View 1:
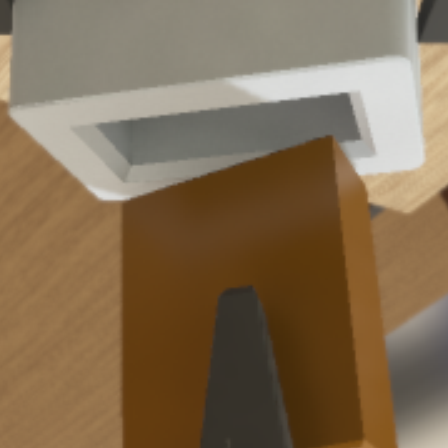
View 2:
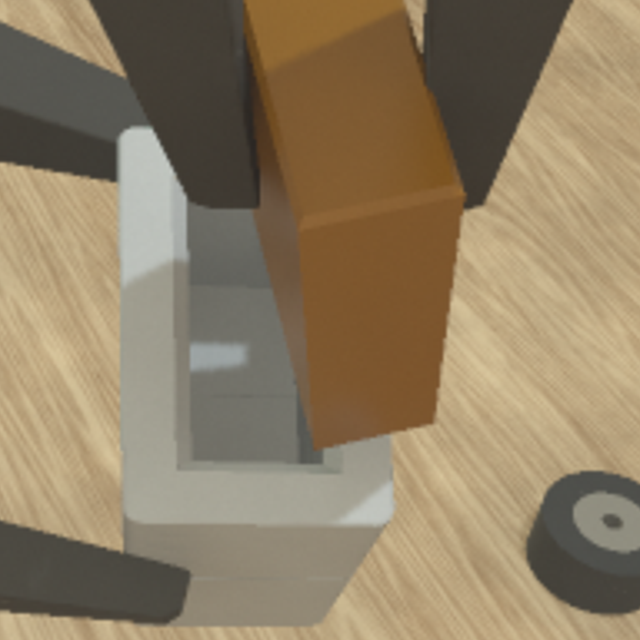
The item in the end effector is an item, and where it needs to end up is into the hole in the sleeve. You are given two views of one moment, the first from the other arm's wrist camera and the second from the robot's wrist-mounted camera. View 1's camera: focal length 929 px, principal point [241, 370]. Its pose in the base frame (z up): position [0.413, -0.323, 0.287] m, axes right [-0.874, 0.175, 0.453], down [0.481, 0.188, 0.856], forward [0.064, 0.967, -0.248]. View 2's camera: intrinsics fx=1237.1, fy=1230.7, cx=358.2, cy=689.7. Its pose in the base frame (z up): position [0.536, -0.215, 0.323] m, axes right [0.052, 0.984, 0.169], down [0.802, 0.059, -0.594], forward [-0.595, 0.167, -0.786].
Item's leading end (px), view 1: [243, 190]
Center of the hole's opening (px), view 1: [229, 142]
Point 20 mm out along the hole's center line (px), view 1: [229, 281]
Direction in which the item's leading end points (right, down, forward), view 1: [-0.05, -0.93, 0.37]
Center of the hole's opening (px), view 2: [255, 323]
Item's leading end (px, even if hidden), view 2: [341, 319]
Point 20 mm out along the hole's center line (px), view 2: [273, 239]
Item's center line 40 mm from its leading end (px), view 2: [336, 84]
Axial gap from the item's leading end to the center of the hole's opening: 3.0 mm
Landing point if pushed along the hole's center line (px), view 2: [337, 330]
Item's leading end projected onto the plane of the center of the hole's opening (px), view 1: [243, 171]

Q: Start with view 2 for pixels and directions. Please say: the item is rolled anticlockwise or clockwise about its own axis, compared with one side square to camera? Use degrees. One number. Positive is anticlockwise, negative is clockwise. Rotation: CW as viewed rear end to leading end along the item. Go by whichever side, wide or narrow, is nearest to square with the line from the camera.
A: 13

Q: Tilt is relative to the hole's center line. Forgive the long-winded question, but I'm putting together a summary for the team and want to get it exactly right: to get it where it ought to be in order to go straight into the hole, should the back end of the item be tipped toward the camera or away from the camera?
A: Toward

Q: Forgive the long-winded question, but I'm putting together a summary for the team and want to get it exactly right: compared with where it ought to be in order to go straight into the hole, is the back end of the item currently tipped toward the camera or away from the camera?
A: Away

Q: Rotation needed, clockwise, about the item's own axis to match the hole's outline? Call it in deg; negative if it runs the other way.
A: 11

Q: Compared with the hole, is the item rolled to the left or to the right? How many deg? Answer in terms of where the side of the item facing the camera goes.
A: Right, 11°

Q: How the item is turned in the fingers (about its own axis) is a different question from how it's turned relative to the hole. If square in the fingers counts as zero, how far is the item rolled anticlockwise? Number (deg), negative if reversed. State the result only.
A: 15

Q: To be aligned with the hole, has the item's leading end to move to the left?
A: Yes

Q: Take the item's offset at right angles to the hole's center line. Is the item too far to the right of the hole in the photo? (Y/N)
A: Y

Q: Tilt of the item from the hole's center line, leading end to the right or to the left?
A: Right

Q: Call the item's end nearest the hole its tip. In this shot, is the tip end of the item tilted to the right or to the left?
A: It's tilted to the right.

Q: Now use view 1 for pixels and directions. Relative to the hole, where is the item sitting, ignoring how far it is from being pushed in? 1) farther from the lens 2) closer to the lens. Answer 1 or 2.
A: 1
